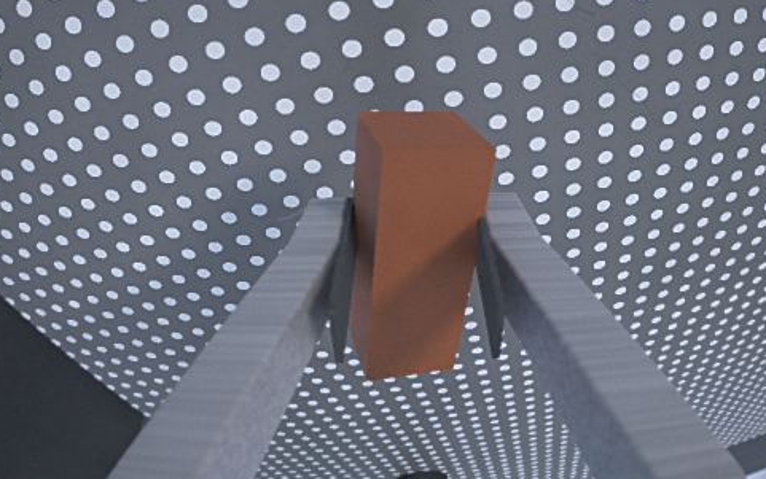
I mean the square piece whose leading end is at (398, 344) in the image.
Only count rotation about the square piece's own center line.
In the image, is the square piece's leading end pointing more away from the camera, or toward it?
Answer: away
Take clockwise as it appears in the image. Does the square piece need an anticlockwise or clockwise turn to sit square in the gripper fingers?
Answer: clockwise
